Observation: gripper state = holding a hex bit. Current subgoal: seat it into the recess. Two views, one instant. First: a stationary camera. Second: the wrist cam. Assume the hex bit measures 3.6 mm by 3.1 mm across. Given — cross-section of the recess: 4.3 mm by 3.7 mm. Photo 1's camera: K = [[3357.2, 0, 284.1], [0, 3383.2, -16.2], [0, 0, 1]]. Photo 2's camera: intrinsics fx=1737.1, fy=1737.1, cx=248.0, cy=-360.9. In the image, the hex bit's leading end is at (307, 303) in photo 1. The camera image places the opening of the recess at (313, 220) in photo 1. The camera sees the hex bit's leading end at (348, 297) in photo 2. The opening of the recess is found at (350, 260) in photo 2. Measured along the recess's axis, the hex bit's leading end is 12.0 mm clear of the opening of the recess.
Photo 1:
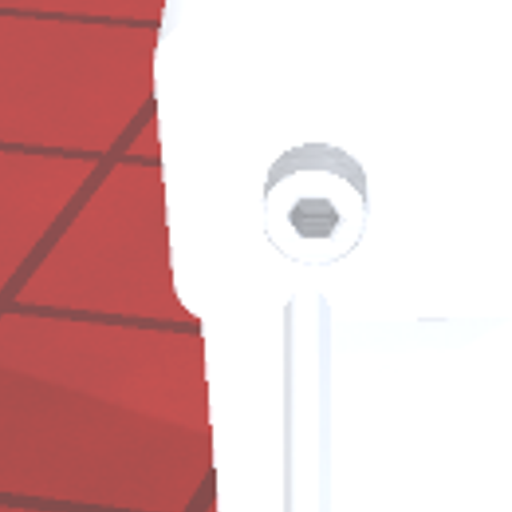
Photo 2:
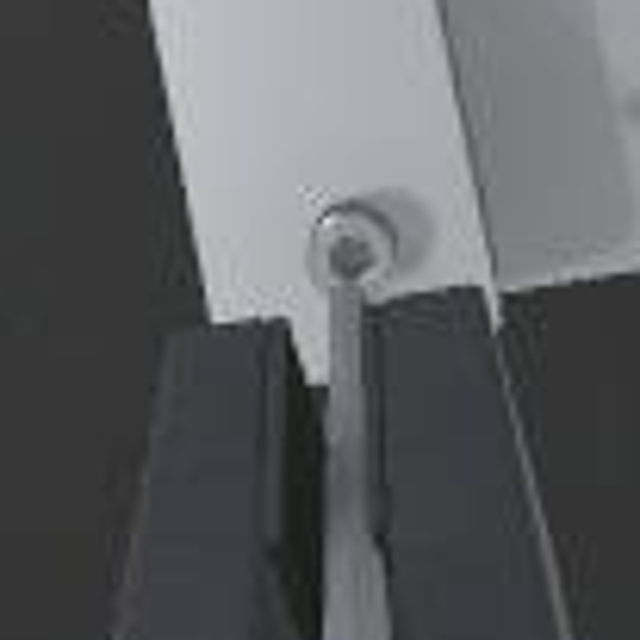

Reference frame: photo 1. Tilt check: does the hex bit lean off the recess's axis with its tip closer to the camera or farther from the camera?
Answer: closer
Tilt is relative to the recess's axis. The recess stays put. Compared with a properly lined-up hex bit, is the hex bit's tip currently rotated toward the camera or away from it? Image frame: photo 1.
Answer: The tip is rotated 4.2° toward the camera.
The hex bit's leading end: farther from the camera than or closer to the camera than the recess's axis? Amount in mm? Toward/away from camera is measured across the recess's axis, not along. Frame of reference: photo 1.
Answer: farther, 1 mm
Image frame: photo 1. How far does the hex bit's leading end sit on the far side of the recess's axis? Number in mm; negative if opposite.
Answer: +1
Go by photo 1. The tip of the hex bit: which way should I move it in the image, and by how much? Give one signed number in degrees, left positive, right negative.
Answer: -3.2°
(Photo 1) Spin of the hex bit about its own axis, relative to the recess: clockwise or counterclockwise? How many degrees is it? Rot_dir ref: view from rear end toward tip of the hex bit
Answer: 0.0°
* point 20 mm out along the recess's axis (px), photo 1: (301, 351)
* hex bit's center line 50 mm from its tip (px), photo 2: (355, 506)
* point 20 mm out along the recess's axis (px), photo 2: (336, 328)
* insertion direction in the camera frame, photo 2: [0.12, 0.07, 0.99]
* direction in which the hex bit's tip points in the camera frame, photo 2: [0.05, 0.13, 0.99]
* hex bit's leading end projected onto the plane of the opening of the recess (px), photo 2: (356, 258)
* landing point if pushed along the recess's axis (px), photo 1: (314, 227)
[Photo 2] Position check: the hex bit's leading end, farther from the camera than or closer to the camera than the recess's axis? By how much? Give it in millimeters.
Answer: 0 mm
